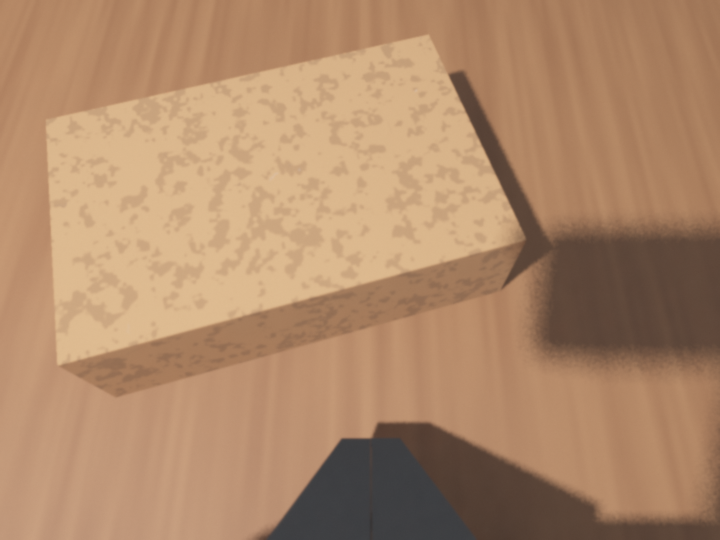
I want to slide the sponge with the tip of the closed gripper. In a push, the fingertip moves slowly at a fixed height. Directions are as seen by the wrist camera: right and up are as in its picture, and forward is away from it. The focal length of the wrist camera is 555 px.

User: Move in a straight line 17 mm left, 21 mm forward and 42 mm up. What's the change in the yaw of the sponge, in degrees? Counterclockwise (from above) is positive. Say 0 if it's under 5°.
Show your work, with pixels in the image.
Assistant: The push goes from (370, 462) to (302, 271).
In the image, it goes mostly up.
The center of mass is at (279, 208). Projected to the push's height, it's at (281, 218).
The push's line passes through the center of mass.
Pushing up, through the center of mass, slides it with almost no turn.
Answer: 0

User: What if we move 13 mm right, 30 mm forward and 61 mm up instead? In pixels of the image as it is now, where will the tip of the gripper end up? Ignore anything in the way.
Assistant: (415, 200)
